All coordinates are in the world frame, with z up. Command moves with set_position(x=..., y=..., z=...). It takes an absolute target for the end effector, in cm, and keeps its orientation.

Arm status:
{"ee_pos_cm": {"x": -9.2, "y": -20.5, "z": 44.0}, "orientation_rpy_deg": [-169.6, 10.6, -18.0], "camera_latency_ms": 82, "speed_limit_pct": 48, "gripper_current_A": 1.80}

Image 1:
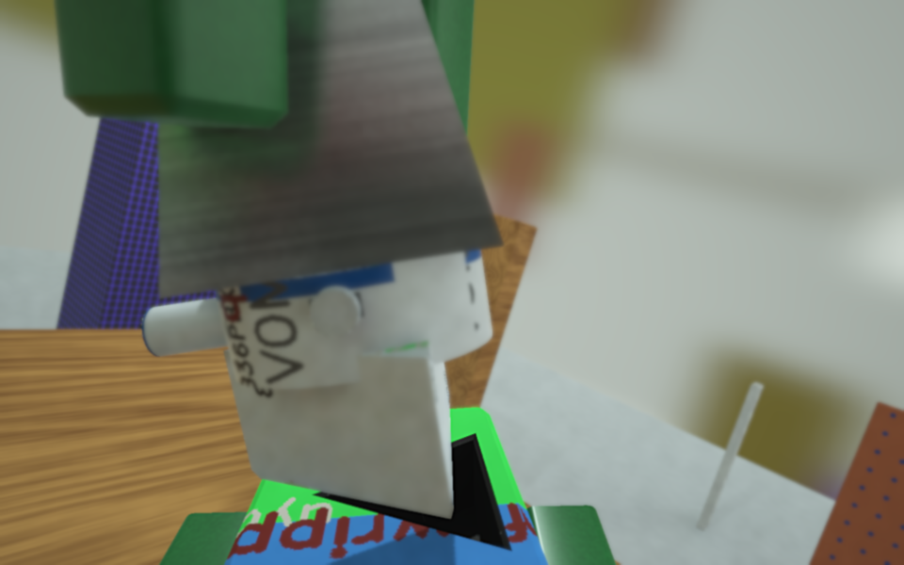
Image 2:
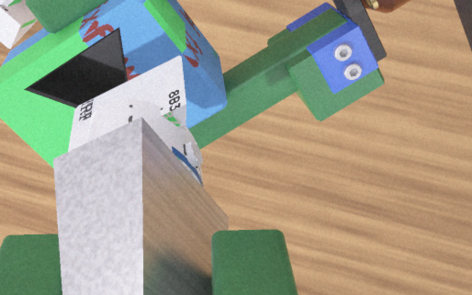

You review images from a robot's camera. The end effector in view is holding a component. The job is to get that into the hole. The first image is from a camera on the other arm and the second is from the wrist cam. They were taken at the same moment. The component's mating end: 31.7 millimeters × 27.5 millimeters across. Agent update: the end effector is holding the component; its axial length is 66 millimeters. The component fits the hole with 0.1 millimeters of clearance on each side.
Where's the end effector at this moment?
{"x": -9.2, "y": -20.5, "z": 44.0}
